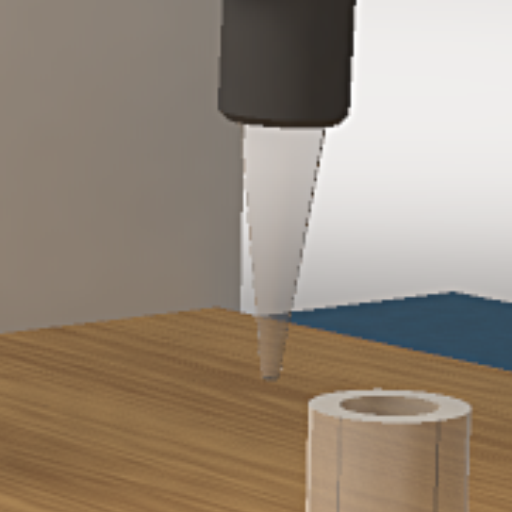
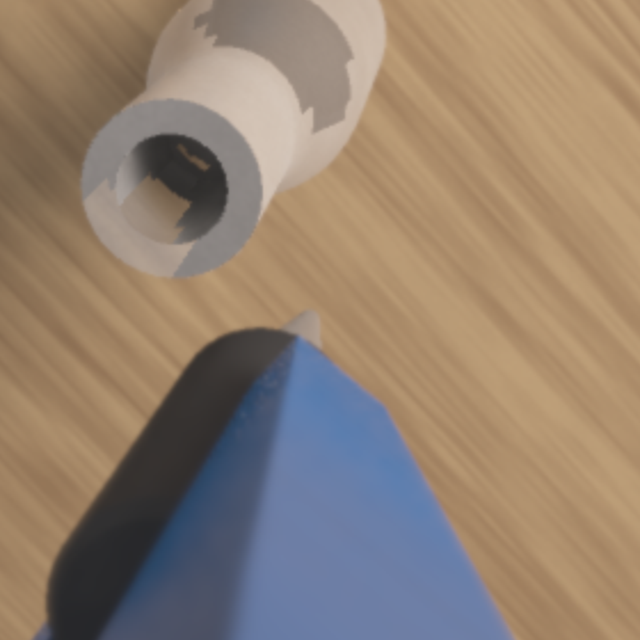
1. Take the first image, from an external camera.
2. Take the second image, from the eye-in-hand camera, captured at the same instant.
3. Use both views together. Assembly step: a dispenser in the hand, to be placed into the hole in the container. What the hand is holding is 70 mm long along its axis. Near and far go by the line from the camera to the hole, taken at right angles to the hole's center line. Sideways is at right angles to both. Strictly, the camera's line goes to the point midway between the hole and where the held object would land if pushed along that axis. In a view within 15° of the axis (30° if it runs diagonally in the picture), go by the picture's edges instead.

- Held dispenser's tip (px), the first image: x=270, y=378
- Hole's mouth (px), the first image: x=389, y=405
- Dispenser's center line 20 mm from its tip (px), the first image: x=278, y=204
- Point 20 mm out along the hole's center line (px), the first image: x=395, y=223
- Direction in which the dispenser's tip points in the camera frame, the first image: [-0.05, 0.97, 0.22]
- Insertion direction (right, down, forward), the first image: [-0.03, 0.98, 0.19]
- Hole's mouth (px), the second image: x=171, y=189
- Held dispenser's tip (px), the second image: x=309, y=319
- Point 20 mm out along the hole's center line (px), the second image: x=131, y=238
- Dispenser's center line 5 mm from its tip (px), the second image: x=303, y=332
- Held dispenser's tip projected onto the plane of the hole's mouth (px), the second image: x=309, y=318
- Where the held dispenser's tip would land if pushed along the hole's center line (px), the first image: x=270, y=380
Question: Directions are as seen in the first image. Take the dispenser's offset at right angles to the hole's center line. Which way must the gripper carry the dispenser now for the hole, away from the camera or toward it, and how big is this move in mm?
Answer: Toward the camera, 13 mm.
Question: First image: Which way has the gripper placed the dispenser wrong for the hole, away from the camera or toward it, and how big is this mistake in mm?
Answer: Away from the camera, 13 mm.
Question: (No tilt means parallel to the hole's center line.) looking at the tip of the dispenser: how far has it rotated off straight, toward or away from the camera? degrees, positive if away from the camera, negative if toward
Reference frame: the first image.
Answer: +2°
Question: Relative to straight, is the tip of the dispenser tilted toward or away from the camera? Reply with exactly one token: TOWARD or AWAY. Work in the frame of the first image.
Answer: AWAY
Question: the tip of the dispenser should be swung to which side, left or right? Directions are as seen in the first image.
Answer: right
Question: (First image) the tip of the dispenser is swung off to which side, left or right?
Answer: left
